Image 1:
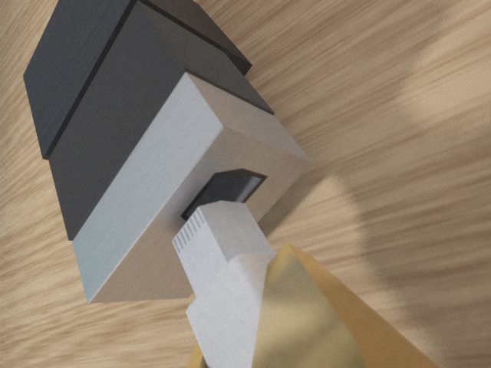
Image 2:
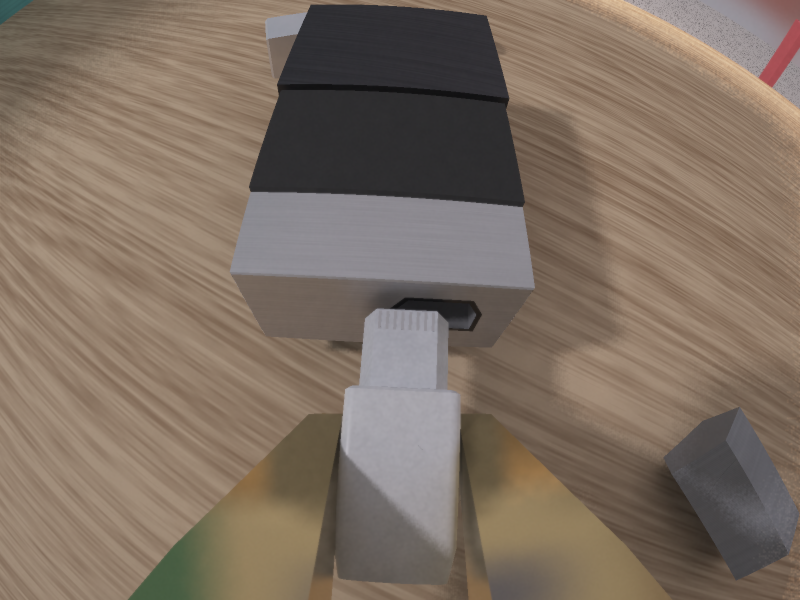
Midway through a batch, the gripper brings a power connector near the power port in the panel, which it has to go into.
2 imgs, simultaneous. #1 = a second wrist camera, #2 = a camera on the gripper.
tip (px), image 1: (205, 224)
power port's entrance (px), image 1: (221, 200)
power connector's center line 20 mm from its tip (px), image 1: (246, 304)
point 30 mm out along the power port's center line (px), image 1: (291, 320)
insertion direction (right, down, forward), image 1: [-0.45, -0.69, 0.56]
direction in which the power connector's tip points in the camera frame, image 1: [-0.45, -0.71, 0.54]
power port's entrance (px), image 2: (434, 315)
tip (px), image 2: (406, 321)
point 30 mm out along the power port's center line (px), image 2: (434, 469)
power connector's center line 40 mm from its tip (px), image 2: (395, 538)
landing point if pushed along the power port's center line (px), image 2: (406, 310)
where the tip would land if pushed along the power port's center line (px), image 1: (201, 216)

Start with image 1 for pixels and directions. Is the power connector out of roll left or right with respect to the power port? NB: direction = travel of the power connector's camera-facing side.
left

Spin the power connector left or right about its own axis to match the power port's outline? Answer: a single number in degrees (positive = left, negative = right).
-4

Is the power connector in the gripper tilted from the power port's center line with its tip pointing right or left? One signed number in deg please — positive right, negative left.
1

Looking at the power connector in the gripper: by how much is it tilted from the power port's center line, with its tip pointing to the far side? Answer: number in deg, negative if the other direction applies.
-2

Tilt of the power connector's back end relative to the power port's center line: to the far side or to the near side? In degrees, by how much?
far side, 2°

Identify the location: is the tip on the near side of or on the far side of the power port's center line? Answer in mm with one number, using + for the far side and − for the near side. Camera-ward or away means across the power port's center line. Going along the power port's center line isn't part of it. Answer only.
1.8
